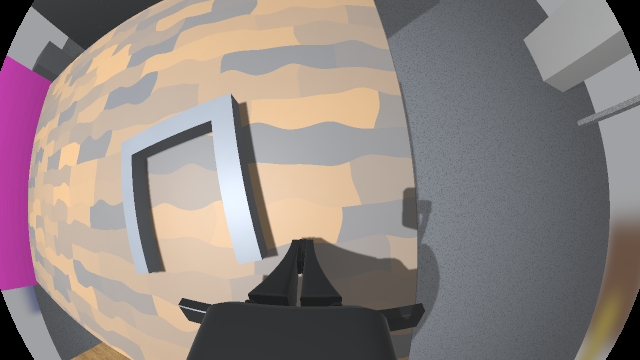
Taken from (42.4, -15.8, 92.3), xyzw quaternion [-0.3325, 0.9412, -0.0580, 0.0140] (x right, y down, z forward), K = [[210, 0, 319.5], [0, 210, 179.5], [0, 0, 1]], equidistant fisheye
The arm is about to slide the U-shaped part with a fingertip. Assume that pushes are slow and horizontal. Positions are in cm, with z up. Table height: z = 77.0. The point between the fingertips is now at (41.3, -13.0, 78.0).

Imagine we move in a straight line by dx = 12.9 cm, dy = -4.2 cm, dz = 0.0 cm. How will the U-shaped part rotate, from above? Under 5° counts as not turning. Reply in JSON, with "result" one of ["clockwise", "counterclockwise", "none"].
{"result": "counterclockwise"}

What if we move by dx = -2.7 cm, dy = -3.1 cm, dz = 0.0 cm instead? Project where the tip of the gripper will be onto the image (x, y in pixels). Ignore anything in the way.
(361, 234)
